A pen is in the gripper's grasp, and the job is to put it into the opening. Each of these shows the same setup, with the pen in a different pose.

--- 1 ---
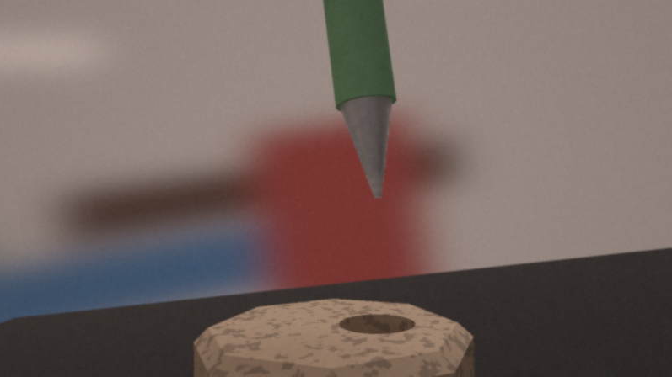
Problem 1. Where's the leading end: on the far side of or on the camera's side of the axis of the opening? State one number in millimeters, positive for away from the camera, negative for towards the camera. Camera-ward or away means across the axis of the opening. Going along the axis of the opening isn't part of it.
-3.5
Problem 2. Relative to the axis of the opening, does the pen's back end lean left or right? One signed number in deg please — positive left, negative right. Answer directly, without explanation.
5
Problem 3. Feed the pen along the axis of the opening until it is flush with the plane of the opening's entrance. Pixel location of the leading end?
(382, 328)
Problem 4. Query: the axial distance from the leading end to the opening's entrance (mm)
22.5

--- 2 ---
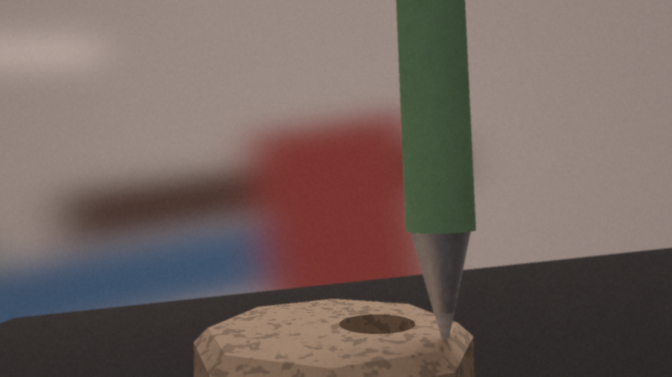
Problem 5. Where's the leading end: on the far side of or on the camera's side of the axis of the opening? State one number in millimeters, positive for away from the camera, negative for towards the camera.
-9.2
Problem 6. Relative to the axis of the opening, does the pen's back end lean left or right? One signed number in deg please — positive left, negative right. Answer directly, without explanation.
0
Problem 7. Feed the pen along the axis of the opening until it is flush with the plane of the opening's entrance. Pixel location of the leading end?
(445, 339)
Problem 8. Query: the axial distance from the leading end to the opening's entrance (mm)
0.2

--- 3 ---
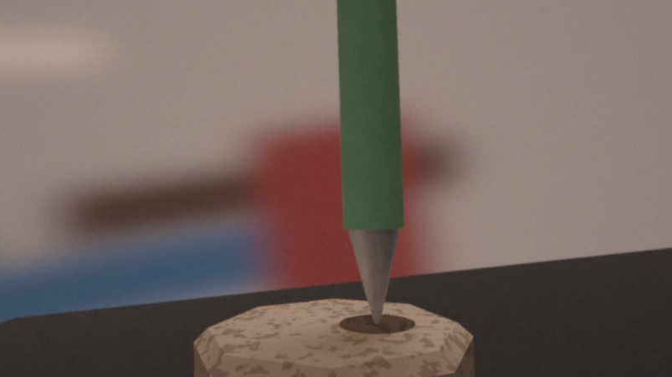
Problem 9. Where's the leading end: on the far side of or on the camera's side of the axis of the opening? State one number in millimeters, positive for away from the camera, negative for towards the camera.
0.0
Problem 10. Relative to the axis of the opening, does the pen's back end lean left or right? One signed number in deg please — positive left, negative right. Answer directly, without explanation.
0
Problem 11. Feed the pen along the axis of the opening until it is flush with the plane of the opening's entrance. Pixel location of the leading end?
(376, 323)
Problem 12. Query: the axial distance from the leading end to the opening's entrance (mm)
0.1

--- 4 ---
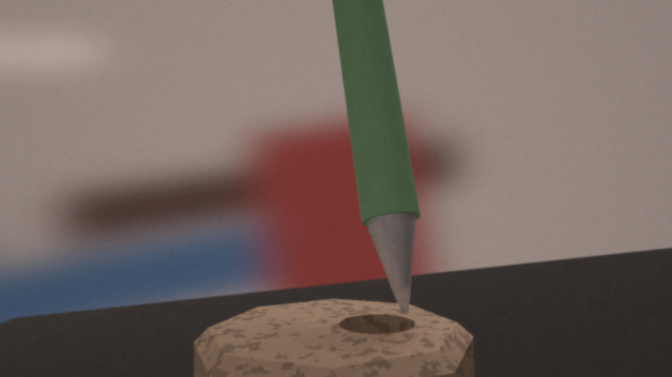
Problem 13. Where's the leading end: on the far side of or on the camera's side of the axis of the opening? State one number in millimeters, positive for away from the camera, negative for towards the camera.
-1.2
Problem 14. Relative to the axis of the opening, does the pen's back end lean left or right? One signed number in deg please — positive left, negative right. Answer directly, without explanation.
6
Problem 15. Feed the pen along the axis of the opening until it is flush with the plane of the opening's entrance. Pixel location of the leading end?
(405, 325)
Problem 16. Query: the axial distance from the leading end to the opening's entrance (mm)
2.0

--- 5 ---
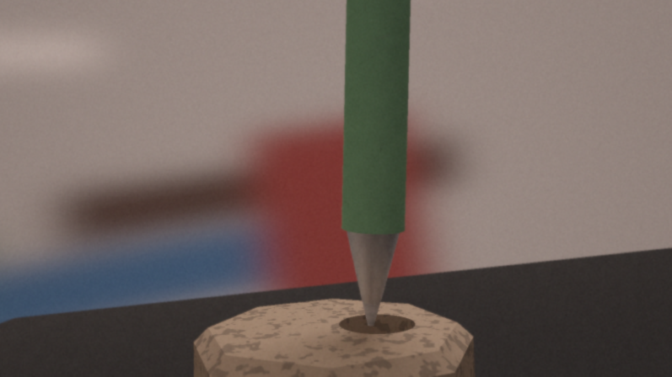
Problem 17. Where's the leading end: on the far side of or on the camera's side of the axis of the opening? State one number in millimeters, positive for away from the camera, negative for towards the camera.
-1.8
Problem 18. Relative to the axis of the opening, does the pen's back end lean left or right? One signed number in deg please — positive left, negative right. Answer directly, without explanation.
-3
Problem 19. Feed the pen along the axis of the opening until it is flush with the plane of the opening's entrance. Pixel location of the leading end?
(370, 326)
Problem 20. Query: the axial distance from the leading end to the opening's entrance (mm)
0.2

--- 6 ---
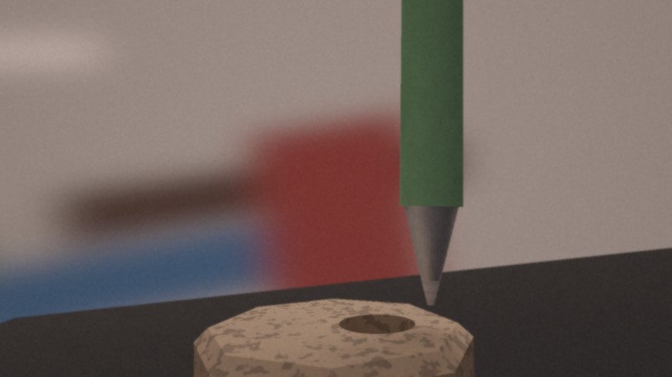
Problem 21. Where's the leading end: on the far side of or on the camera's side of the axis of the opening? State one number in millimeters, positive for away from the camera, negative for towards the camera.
-1.7
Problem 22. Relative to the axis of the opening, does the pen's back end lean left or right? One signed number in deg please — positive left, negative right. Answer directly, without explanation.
-3
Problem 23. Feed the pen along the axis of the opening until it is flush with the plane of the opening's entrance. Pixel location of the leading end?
(431, 326)
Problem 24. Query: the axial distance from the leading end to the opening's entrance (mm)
3.8
